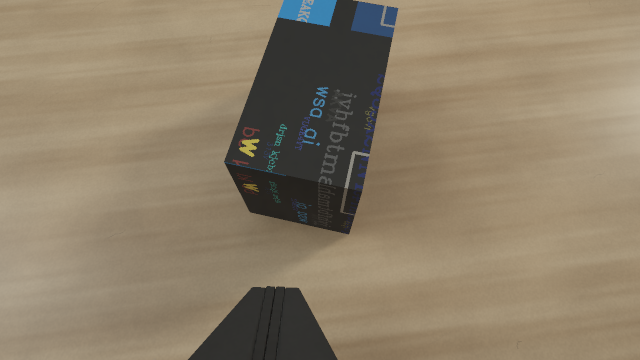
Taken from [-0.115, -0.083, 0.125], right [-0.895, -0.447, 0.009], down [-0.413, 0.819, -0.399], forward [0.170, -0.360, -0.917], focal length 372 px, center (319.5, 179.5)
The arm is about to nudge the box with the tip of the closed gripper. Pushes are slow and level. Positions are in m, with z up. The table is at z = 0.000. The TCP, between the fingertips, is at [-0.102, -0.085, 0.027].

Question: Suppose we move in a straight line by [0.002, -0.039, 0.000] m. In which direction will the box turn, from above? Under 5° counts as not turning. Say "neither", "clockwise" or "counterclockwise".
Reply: counterclockwise

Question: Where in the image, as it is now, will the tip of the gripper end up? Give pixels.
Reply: [334, 175]

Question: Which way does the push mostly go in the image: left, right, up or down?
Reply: up

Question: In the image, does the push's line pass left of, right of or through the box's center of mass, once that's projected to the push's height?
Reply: Right of it
